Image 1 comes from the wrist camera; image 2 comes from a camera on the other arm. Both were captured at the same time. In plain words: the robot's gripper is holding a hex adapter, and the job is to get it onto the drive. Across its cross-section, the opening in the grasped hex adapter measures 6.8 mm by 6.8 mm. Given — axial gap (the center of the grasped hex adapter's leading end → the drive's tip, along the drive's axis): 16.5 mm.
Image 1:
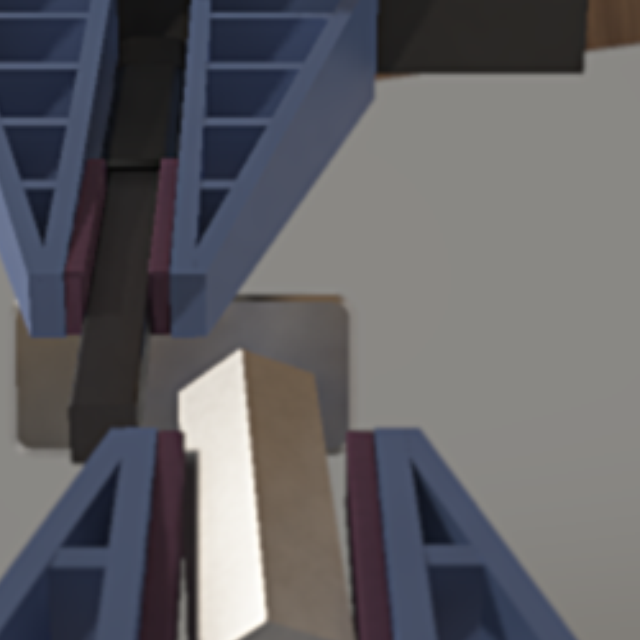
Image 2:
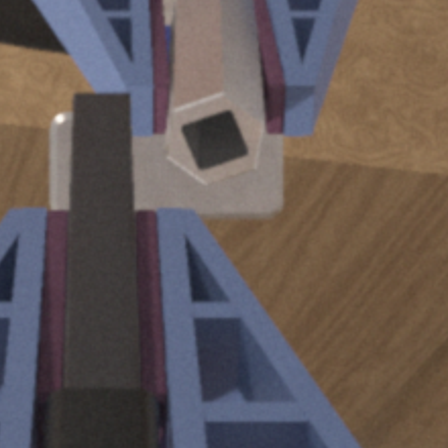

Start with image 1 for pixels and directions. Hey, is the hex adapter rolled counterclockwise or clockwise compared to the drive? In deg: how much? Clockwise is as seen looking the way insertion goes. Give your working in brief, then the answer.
Across its leading end, its midline runs from (183, 392) to (318, 438)
Matched to the drive, that would run from (178, 417) to (324, 413)
So it's rolled about 23° clockwise
Answer: clockwise, 23°
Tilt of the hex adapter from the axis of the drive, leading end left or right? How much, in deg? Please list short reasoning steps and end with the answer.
Leading end at (251, 415)
30 mm back along its center line: (270, 621)
If it were straight, that would be at (249, 621)
The difference has a component of 21.3 px right
At about 14.18 px/mm, that's 21.3 / 14.18 = 1.5 mm
Its rear end leans asin(1.5 / 30) = 3° that way, so its leading end points left
Answer: left, 3°
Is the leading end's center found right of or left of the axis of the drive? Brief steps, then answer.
Leading end at (251, 415), drive at (103, 434)
Gap along the axis ≈ 16.5 mm
Pushed straight on, it lands at (252, 327)
Its miss has a component of 140.0 px right
Scale that way ≈ 10.96 px/mm
Offset = 140.0 / 10.96 = 12.8 mm
Answer: right
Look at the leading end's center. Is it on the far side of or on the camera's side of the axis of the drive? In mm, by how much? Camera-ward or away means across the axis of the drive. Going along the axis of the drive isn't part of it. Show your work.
Leading end at (251, 415), drive at (103, 434)
Gap along the axis ≈ 16.5 mm
Pushed straight on, it lands at (252, 327)
Its miss has a component of 118.6 px towards the camera
Scale that way ≈ 9.68 px/mm
Offset = 118.6 / 9.68 = 12.3 mm
Answer: camera's side, 12.3 mm
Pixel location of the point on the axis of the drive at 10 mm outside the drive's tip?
(95, 490)
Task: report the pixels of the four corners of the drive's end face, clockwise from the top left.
(67, 404), (137, 404), (138, 464), (70, 464)
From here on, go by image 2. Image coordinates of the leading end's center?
(214, 140)
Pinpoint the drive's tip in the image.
(101, 118)
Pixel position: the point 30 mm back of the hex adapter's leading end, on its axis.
(212, 42)
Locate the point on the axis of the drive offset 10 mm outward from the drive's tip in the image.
(101, 80)
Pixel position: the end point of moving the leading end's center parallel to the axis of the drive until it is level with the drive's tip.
(223, 206)
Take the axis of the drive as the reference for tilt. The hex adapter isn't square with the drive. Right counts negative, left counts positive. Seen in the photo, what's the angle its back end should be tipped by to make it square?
3°
